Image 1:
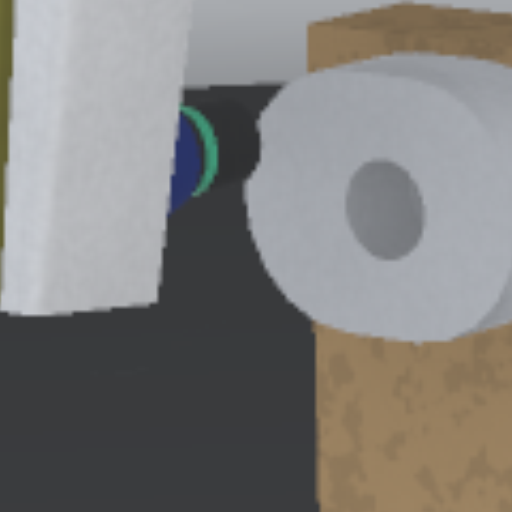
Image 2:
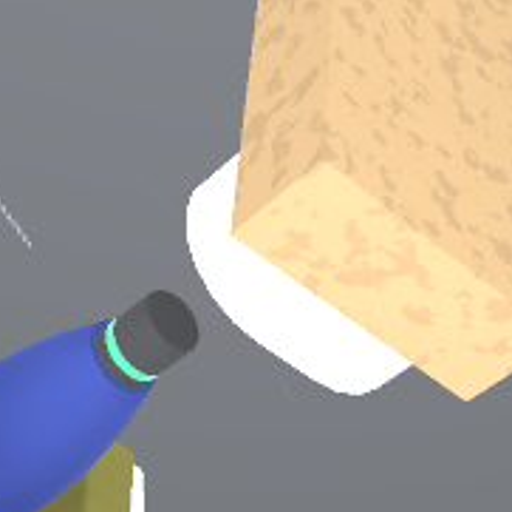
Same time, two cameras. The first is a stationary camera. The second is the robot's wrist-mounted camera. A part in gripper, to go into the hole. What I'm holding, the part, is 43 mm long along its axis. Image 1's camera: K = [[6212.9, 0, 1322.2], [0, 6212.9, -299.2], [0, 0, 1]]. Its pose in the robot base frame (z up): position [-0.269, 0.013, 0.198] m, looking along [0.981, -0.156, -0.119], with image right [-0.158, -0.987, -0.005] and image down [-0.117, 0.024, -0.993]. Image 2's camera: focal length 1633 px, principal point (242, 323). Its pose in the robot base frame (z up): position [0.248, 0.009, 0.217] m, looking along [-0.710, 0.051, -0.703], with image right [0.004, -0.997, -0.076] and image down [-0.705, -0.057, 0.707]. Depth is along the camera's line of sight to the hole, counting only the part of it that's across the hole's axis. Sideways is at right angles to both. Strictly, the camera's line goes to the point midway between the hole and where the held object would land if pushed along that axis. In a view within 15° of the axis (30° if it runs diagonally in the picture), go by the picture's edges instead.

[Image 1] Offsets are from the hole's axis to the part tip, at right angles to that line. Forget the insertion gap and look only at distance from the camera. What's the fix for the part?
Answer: Move it toward the camera.

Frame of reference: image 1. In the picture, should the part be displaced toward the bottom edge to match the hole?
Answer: Yes

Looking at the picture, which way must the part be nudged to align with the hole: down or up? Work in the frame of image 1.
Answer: Down

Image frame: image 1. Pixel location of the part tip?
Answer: (229, 140)

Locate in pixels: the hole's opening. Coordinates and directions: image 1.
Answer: (384, 210)

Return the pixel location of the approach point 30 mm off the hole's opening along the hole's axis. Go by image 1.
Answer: (75, 291)

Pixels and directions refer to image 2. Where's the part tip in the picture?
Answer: (173, 320)

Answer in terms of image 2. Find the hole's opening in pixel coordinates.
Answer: (296, 286)

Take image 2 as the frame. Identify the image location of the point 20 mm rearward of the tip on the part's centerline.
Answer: (30, 426)

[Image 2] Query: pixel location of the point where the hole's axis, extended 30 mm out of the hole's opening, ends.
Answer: (88, 444)

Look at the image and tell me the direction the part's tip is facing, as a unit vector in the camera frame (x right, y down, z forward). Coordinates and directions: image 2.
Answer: [0.68, -0.48, -0.55]

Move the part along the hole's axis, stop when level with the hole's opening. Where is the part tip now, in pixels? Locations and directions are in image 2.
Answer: (223, 280)

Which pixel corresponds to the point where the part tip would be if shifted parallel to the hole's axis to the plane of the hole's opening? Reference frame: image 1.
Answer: (294, 124)
